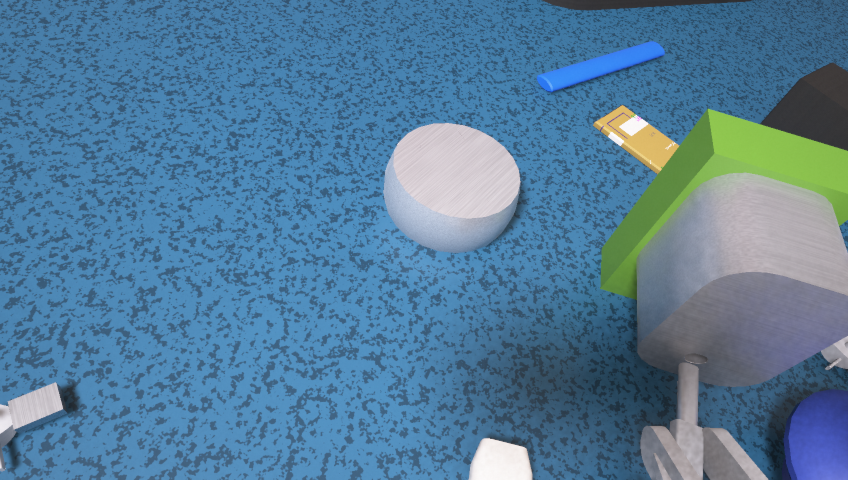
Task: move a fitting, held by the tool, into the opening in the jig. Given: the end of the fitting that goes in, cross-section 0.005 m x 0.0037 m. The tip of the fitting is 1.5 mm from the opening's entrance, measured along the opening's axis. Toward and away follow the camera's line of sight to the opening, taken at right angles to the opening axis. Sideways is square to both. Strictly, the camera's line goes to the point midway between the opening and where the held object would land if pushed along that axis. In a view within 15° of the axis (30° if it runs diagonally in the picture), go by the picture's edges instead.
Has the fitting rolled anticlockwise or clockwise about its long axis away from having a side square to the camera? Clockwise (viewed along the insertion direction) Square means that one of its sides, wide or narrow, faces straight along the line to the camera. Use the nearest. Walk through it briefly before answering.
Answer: Across its leading end, its midline runs from (679, 363) to (697, 370)
Square to the camera, that would run from (678, 365) to (699, 367)
So it's rolled about 32° clockwise
So: Clockwise
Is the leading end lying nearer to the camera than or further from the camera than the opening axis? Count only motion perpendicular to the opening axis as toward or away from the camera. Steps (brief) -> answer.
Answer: Leading end at (688, 366), opening at (695, 358)
Gap along the axis ≈ 1.5 mm
Pushed straight in, it lands at (688, 361)
Its miss has a component of 3.0 px further from the camera
Scale that way ≈ 1.91 px/mm
Offset = 3.0 / 1.91 = 1.6 mm
So: Further
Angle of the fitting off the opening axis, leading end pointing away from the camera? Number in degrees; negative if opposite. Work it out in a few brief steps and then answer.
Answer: If it were straight, the fitting would be seen about 61° from end-on
It's seen about 62° from end-on
Its back end leans 62 - 61 = 1° further from the camera, so its leading end points nearer to the camera
So: -1
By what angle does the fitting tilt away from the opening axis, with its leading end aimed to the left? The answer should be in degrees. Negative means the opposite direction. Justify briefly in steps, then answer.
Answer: Leading end at (688, 366)
20 mm back along its center line: (686, 440)
If it were straight, that would be at (694, 441)
The difference has a component of 8.0 px to the left
At about 4.61 px/mm, that's 8.0 / 4.61 = 1.7 mm
Its back end leans asin(1.7 / 20) = 5° that way, so its leading end points to the right
So: -5
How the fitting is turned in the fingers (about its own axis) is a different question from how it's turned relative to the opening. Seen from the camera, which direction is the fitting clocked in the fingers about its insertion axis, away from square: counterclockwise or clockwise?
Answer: clockwise
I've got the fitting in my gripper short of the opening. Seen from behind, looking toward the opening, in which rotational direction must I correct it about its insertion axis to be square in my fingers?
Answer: Counter-clockwise
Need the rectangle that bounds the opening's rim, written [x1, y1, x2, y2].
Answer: [684, 353, 707, 363]
